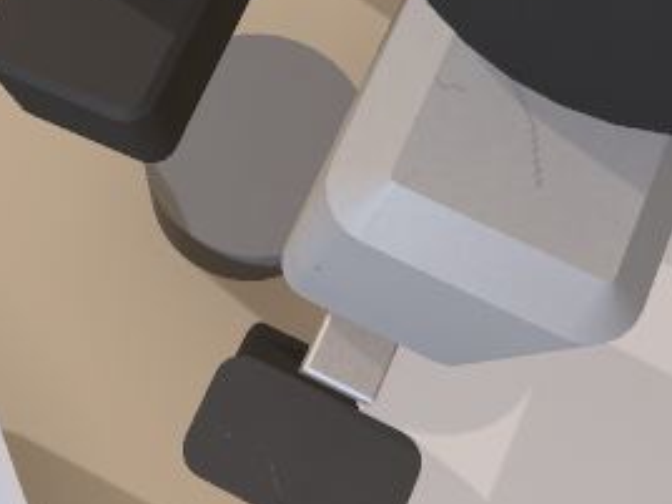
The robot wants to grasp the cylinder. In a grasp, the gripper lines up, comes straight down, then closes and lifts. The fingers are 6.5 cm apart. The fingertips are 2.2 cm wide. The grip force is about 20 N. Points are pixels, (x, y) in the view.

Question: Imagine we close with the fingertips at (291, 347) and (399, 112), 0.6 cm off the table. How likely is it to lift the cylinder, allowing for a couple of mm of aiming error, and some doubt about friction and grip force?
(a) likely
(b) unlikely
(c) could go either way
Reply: b
